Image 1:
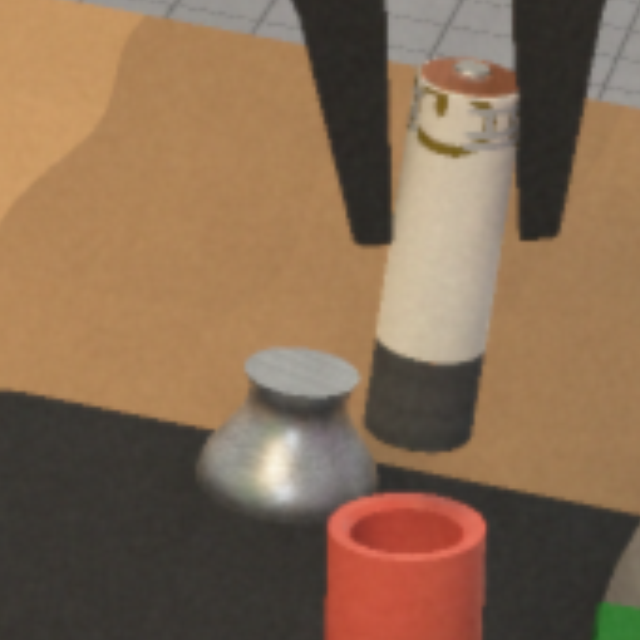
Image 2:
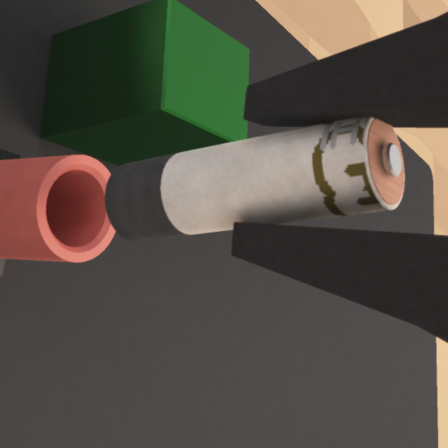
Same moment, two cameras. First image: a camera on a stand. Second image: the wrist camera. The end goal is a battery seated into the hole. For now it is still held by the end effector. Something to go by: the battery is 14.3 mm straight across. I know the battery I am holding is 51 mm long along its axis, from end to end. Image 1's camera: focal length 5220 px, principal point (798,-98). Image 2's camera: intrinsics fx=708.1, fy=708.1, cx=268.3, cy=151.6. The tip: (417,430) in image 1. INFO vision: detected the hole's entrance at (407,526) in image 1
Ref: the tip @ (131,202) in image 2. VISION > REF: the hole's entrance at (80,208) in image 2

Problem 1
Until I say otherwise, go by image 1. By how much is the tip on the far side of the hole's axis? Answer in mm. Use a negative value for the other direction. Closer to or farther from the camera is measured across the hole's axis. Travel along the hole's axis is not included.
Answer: 0
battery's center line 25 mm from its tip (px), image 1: (443,255)
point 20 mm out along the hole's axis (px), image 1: (411,386)
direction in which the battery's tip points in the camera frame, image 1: [-0.16, 0.93, 0.32]
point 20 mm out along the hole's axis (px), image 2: (158,207)
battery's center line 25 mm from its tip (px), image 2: (245,183)
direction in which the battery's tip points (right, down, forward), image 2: [-0.84, 0.16, 0.52]
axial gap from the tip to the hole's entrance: 14 mm
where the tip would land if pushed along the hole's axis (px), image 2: (80,203)
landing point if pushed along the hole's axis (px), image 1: (414,525)
